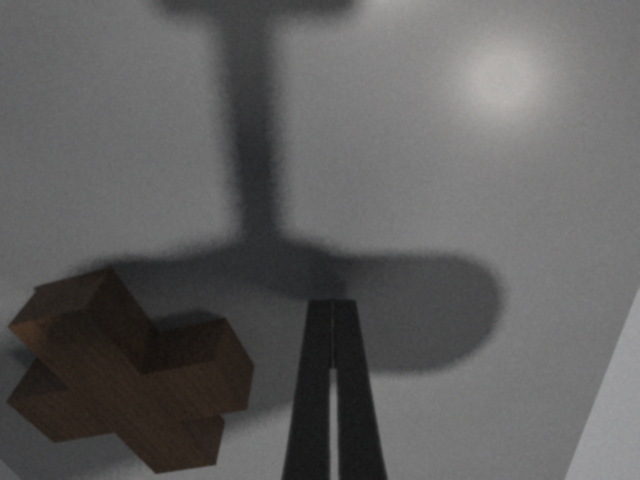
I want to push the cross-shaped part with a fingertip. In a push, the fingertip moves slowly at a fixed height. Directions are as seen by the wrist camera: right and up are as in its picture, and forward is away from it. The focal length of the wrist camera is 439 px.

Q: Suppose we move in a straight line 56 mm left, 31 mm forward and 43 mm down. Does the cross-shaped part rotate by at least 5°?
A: Yes.

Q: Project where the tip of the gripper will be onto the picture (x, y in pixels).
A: [193, 399]
